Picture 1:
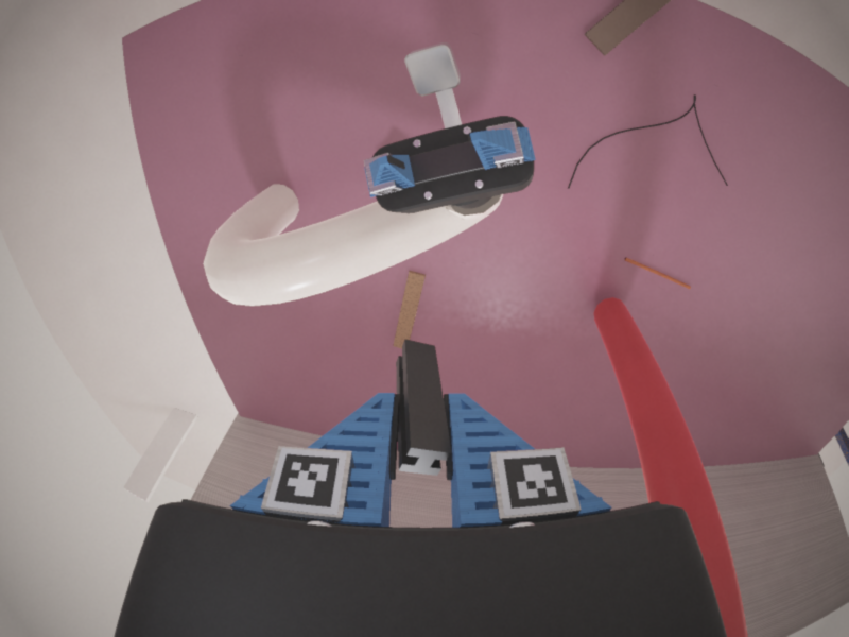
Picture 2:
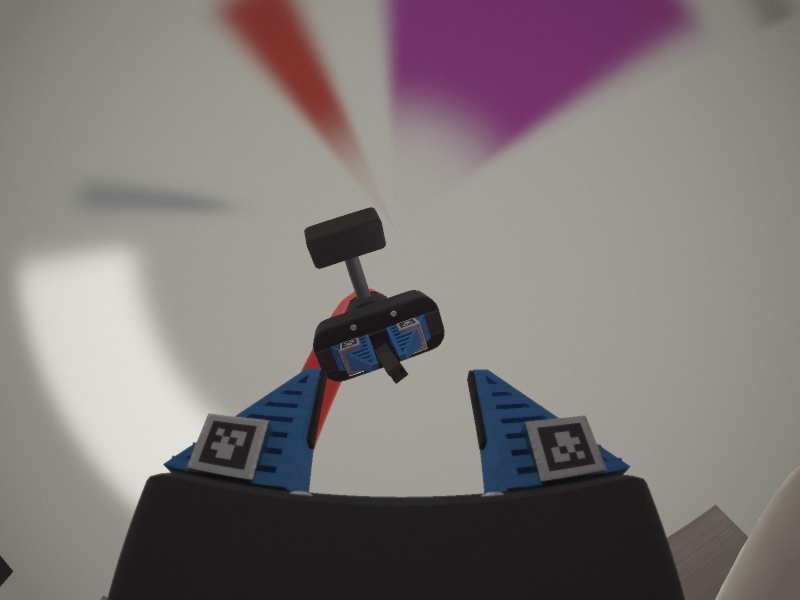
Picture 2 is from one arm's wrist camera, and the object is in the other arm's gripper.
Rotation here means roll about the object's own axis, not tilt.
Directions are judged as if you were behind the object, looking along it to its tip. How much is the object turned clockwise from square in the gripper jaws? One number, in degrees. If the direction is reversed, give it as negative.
18
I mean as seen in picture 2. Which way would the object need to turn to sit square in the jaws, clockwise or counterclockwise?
clockwise
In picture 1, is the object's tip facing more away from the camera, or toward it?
away
